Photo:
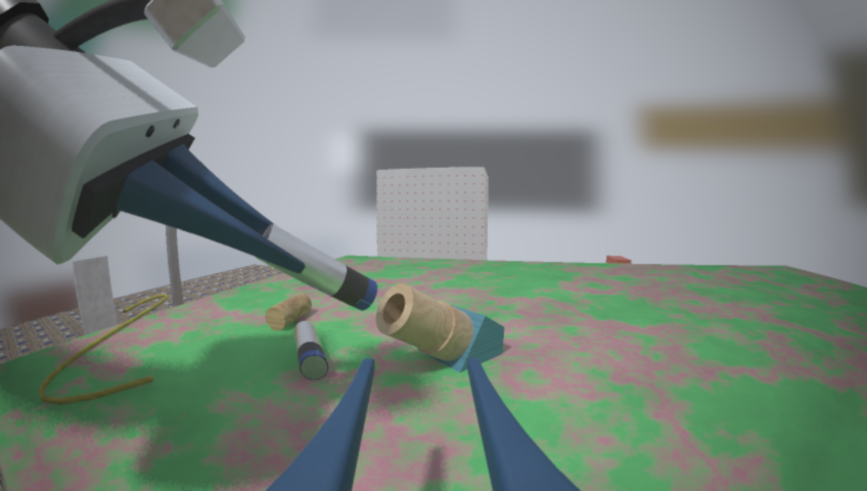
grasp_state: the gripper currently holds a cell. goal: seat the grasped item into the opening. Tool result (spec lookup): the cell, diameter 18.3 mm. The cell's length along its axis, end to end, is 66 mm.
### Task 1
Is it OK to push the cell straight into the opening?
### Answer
Yes. It's lined up and straight, so guide it straight in.
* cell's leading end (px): (367, 295)
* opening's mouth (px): (393, 308)
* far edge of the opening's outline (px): (385, 304)
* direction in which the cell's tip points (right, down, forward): [0.67, 0.46, 0.58]
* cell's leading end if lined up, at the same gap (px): (367, 295)
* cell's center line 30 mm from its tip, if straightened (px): (322, 272)
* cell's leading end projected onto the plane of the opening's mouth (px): (393, 308)
